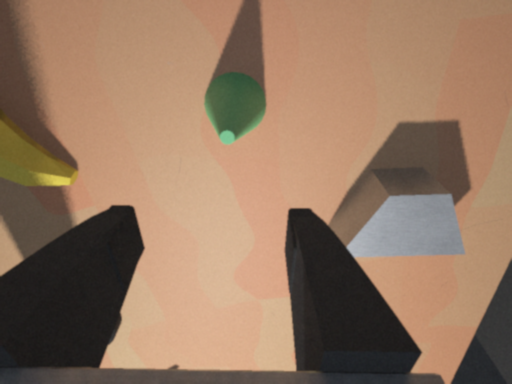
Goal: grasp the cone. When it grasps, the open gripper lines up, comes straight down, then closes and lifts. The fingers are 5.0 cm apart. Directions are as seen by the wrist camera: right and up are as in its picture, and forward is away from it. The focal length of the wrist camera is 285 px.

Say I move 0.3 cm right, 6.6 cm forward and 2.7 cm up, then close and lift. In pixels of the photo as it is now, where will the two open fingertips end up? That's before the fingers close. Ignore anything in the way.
(192, 166) and (279, 167)

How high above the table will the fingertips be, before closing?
4.1 cm

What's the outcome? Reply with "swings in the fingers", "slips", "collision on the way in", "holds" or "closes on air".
closes on air

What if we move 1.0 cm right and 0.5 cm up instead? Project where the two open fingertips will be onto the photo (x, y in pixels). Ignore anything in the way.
(168, 214) and (313, 216)

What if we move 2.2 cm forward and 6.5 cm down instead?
(161, 375) and (280, 377)

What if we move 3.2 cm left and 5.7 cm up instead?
(47, 61) and (193, 63)

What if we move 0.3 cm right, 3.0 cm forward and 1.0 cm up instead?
(173, 197) and (285, 199)
